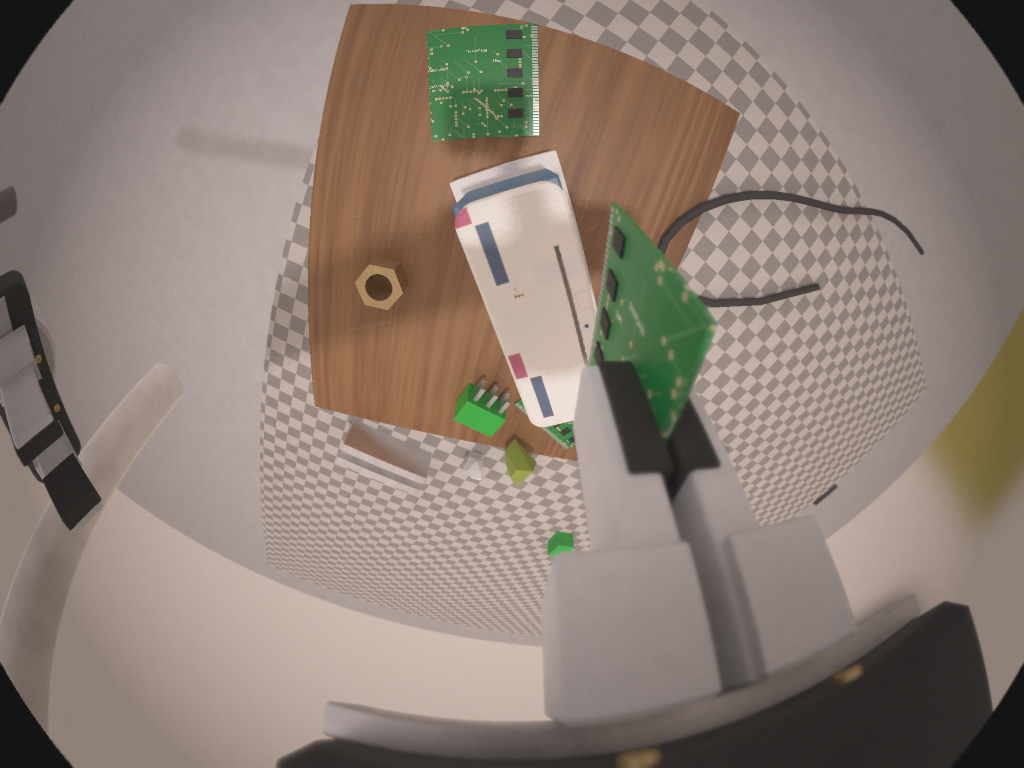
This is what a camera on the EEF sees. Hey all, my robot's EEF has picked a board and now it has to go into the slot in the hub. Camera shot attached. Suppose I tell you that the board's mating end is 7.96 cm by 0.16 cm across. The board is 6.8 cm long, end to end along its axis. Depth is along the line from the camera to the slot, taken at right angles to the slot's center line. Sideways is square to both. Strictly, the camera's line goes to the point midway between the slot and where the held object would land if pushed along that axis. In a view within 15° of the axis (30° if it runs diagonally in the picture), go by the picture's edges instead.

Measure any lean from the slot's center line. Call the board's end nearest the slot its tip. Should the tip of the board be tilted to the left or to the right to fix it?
The tip should be tilted to the left.
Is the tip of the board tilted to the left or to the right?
The tip is tilted to the right.
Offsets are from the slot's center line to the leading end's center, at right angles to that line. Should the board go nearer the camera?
No
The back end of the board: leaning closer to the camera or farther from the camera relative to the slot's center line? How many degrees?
6 degrees farther
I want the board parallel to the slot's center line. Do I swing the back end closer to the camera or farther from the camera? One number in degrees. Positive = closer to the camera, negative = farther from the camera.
6
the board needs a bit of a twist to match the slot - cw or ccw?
ccw
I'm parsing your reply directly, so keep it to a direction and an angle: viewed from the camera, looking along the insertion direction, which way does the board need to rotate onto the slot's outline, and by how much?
counterclockwise 18°
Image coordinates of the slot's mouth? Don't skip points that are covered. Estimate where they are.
[577, 328]
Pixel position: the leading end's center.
[599, 309]
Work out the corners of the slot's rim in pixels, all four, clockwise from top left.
[554, 249], [559, 248], [594, 391], [590, 392]
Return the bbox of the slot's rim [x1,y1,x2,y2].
[554, 248, 594, 392]
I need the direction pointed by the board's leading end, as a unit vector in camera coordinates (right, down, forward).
[0.00, -0.69, 0.73]
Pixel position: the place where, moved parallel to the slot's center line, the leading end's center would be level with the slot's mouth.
[585, 281]
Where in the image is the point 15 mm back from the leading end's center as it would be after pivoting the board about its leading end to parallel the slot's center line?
[608, 328]
